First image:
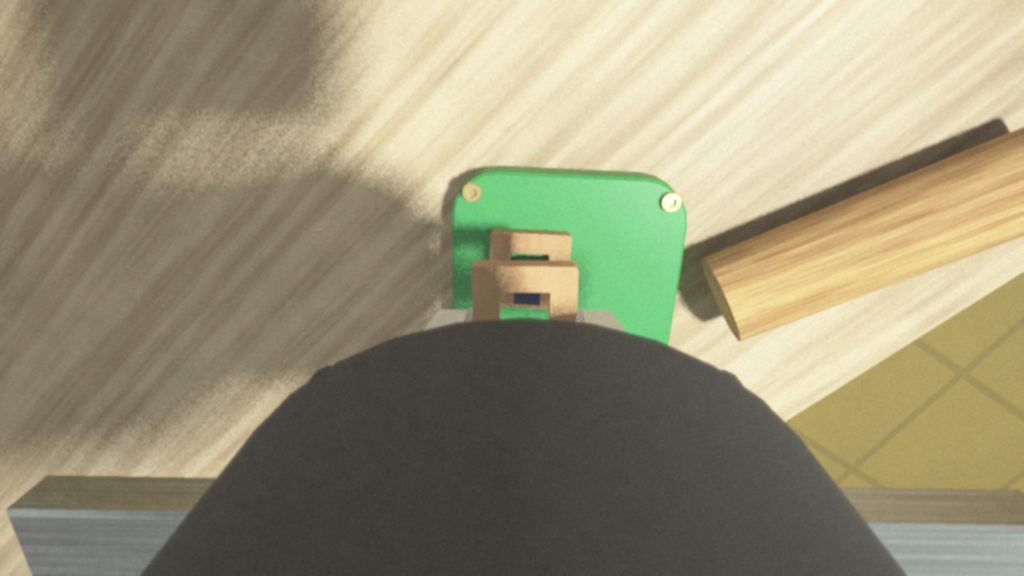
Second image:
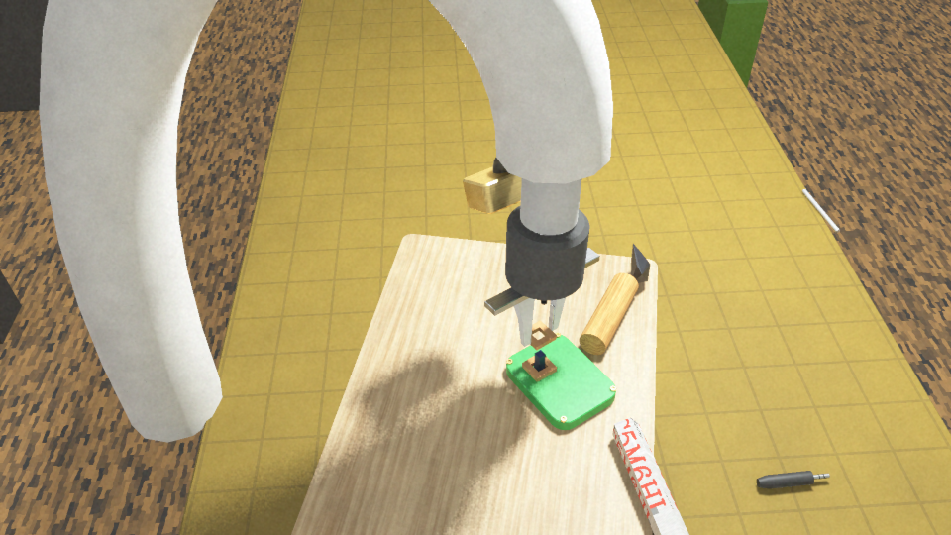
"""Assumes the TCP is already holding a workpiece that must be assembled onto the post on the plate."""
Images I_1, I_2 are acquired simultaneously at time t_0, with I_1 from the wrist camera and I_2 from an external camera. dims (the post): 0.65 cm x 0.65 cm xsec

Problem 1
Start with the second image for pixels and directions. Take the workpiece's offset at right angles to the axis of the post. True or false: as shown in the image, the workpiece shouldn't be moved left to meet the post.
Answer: True
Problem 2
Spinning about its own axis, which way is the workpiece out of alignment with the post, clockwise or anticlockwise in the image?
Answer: It's out anticlockwise.
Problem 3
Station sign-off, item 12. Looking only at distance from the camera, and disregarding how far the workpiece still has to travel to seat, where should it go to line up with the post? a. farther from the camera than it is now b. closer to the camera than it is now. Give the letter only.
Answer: b
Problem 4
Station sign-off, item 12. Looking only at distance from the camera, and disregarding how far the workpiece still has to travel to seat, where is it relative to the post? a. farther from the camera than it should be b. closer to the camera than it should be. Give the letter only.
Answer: a
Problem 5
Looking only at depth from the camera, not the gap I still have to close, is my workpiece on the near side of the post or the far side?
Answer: It's on the far side.
